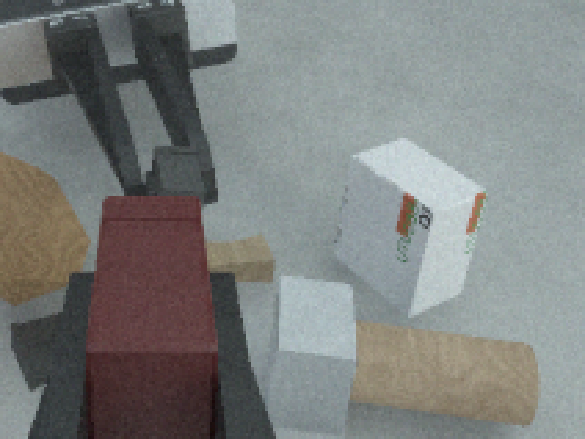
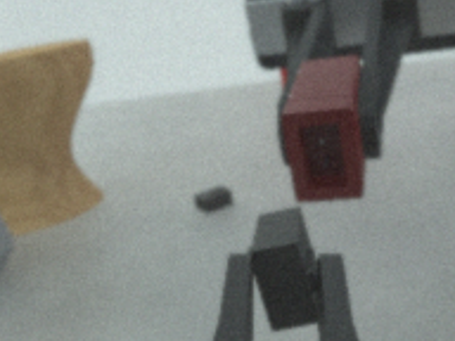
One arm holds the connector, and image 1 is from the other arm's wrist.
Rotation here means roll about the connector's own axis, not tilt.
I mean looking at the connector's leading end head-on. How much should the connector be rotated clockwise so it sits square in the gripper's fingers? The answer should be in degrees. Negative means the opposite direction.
-15

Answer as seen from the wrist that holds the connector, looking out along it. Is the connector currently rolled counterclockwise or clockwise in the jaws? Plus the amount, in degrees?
counterclockwise, 15 degrees

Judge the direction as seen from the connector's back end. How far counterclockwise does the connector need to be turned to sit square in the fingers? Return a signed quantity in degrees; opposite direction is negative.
-15
